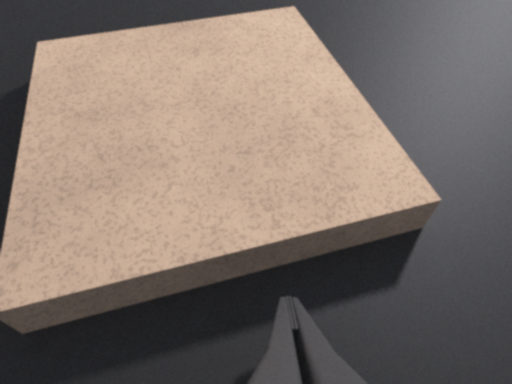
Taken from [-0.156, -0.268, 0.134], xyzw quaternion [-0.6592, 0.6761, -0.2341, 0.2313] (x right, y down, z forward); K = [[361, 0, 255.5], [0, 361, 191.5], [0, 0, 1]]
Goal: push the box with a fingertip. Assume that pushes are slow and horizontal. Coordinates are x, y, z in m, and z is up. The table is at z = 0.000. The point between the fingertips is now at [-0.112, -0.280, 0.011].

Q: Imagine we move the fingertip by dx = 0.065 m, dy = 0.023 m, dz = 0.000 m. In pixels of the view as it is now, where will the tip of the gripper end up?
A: [226, 172]

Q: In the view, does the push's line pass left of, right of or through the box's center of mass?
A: Through it

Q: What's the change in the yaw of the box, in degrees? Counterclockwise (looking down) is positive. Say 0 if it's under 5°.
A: 0

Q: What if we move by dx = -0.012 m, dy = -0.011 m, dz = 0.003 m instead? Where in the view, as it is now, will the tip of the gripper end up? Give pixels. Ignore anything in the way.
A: [326, 345]

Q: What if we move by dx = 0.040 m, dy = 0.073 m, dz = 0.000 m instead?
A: [101, 220]

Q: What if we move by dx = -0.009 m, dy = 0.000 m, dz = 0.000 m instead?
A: [290, 339]

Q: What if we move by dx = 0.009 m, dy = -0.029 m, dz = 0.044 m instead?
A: [405, 216]
